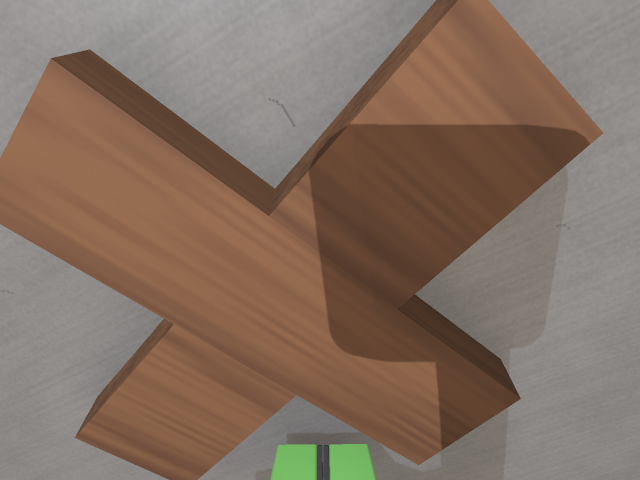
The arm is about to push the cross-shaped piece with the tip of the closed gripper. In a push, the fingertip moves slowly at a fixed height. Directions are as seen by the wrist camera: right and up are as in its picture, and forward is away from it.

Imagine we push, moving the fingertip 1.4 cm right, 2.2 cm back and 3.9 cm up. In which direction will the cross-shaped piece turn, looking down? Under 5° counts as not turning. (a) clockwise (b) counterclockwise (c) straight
b

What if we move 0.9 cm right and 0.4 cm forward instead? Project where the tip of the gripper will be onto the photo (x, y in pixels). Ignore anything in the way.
[359, 455]

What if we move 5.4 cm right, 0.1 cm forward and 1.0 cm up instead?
[552, 417]
